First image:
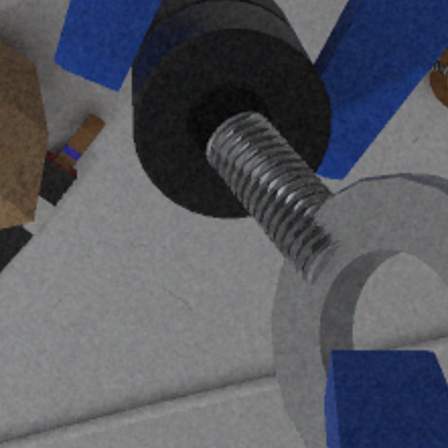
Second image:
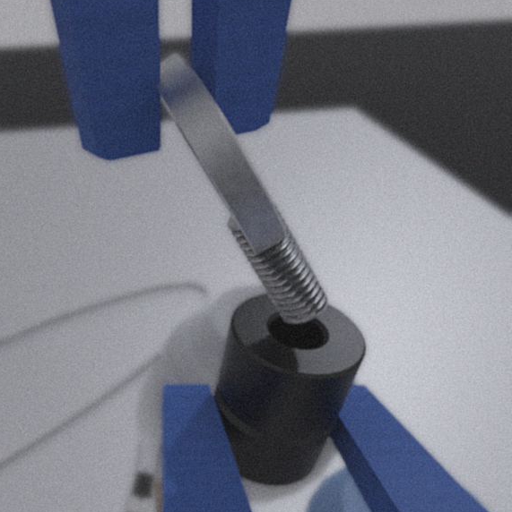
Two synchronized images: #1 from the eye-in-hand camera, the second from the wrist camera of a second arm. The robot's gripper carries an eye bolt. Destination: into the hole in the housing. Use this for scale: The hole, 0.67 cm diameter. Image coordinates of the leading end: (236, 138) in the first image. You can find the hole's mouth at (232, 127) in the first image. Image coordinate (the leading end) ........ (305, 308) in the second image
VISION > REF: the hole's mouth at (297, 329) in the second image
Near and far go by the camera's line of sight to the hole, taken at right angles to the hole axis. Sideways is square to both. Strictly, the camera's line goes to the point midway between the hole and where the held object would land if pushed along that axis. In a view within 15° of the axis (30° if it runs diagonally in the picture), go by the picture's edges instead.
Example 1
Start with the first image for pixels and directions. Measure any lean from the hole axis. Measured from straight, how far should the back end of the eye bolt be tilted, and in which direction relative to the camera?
32°, toward the camera
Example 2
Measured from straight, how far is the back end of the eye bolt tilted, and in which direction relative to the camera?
32°, away from the camera
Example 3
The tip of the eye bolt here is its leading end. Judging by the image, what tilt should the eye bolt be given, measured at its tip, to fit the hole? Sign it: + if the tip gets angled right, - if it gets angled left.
19°
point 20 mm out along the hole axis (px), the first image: (256, 215)
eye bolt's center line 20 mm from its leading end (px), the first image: (382, 313)
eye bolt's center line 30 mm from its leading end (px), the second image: (182, 97)
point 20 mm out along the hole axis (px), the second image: (344, 186)
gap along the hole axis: 3.5 mm
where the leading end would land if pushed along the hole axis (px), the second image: (298, 330)
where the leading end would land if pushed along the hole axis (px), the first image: (232, 125)
